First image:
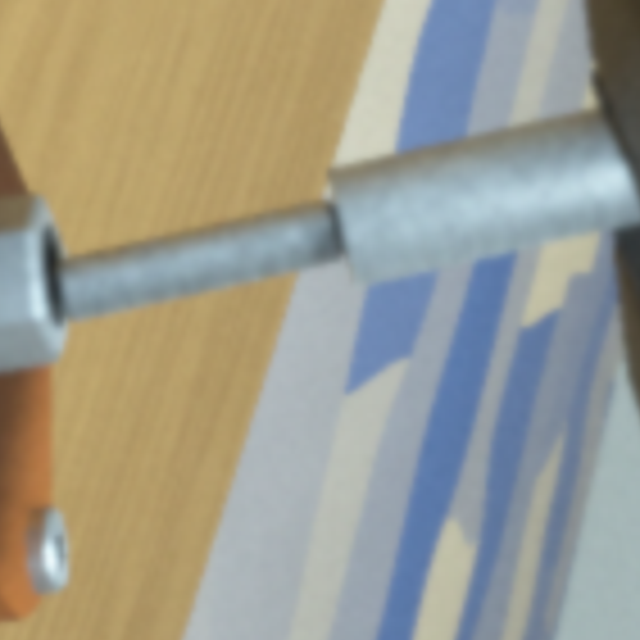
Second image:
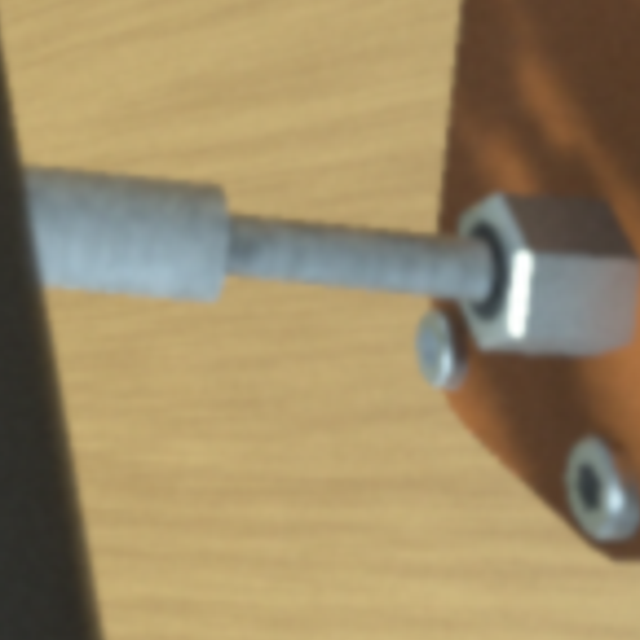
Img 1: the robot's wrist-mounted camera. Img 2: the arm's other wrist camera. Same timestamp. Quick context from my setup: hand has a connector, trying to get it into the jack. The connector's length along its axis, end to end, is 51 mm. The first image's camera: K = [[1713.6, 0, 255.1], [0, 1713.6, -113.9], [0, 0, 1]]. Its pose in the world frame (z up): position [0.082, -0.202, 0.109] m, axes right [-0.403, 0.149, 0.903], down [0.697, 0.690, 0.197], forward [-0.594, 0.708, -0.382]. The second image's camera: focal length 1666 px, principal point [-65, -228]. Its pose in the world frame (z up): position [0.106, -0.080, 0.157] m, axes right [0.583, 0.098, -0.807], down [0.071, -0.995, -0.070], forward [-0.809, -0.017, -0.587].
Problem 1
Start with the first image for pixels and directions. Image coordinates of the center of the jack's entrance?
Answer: [53, 275]

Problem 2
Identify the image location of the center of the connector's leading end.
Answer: [58, 292]

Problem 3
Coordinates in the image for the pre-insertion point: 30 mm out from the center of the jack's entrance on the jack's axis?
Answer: [530, 205]

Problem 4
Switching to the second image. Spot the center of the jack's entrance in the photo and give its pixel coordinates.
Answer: [485, 270]

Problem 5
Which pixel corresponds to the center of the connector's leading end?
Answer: [488, 270]

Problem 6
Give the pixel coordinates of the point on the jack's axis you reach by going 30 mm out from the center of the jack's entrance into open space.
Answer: [38, 244]

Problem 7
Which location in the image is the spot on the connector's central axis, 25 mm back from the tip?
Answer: [108, 231]

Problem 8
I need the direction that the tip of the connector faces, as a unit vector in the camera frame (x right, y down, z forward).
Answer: [0.99, 0.11, 0.03]

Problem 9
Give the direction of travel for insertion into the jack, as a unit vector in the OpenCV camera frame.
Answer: [0.99, 0.10, 0.13]

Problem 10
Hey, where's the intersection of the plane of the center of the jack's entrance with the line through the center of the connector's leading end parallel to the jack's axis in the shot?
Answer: [493, 271]

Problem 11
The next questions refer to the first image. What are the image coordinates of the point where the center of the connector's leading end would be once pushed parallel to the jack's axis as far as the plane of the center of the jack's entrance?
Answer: [54, 293]

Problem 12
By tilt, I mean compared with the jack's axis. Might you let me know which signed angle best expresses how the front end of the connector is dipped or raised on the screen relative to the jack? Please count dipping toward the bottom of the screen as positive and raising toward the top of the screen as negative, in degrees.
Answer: +4.5°

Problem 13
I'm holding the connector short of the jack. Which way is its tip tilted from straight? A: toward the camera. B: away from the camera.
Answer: A

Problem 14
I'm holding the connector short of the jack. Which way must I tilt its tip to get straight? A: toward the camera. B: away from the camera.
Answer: B

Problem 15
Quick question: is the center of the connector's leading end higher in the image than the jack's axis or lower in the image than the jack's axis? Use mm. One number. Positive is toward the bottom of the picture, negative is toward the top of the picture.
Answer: 1.1

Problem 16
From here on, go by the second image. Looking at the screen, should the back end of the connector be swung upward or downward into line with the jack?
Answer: downward

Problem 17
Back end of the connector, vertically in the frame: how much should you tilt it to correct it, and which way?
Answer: 2.4°, down
